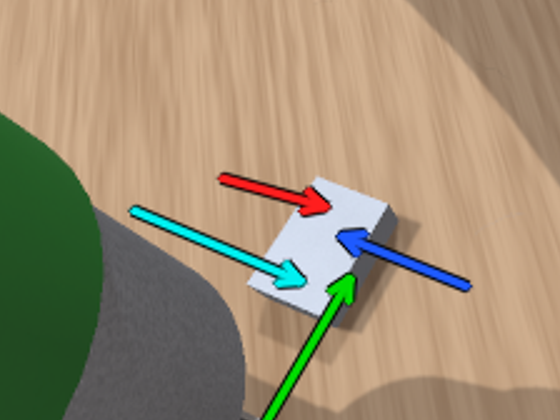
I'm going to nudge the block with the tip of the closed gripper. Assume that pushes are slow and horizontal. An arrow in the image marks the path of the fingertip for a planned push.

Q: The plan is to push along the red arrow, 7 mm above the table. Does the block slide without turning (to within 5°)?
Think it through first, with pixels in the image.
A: The push goes from (222, 178) to (325, 206).
In the image, it goes mostly right.
The center of mass is at (326, 250).
The push's line passes above the center of mass.
Pushing right, above the center of mass, turns it clockwise.
Answer: No
